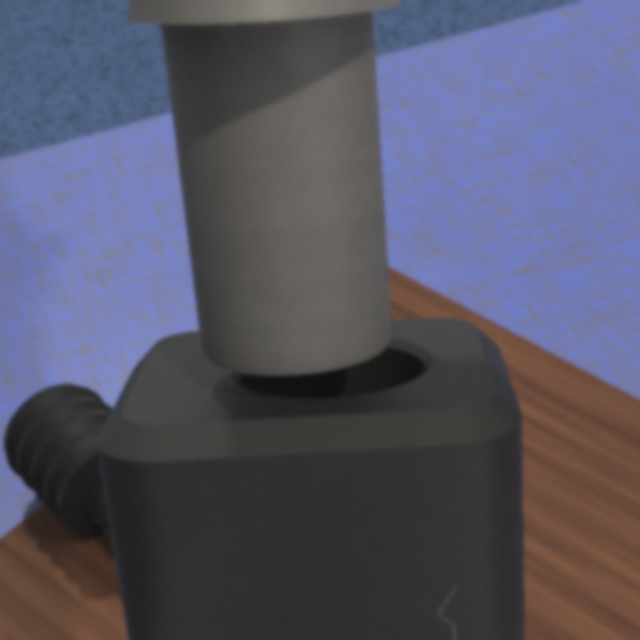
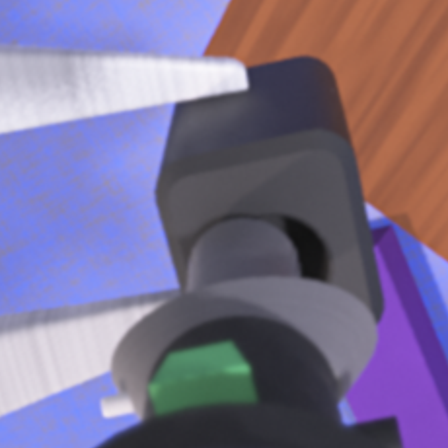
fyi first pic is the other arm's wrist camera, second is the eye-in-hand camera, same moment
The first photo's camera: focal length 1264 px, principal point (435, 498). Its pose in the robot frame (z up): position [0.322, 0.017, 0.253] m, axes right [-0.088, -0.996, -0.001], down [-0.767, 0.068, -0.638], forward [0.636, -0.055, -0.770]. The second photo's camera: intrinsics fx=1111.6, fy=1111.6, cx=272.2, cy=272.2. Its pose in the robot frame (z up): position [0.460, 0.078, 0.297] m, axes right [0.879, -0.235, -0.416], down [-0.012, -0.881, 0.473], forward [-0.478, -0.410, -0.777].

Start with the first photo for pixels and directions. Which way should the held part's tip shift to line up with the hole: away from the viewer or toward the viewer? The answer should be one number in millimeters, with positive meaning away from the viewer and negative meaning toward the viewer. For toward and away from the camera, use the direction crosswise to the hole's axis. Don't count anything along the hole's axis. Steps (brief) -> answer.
The first photo: leading end at (298, 346), hole at (332, 364)
The second photo: leading end at (244, 267), hole at (274, 268)
Let g be the gap along the axis, d the offset away from the first photo's camera, and s the offset to the right in the first photo
s ≈ -2.4 mm
In the first photo it looks 1.5 mm out along the axis: 0.95 g + 0.31 d = 1.5
In the second photo it looks -3.9 mm across the axis (right is positive): 0.97 d + 0.23 s = -3.9
Solving: g = 2.7 mm, d = -3.5 mm
Final answer: 3.5
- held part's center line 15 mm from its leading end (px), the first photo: (278, 133)
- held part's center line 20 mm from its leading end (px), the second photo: (243, 341)
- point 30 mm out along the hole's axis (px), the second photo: (279, 387)
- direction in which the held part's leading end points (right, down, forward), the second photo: [-0.02, -0.41, 0.91]
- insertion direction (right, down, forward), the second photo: [-0.01, -0.42, 0.91]
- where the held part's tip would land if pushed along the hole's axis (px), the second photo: (244, 258)
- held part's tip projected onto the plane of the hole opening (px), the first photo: (301, 381)
